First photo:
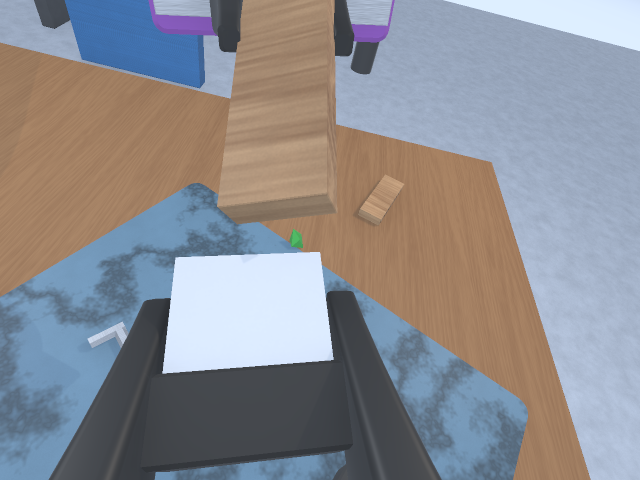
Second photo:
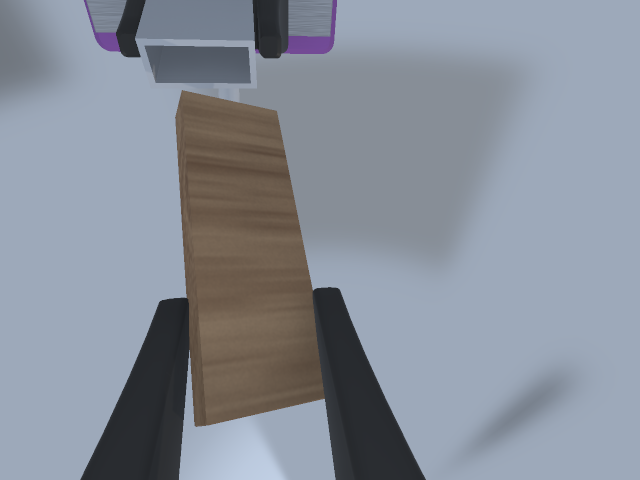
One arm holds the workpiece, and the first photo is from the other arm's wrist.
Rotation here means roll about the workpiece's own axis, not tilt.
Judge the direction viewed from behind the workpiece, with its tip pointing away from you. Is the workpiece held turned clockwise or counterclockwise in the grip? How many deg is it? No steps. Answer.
Clockwise, 22°
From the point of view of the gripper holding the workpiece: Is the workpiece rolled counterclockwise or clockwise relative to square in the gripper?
Clockwise
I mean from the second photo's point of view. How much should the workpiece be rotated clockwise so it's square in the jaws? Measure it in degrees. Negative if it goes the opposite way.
-22
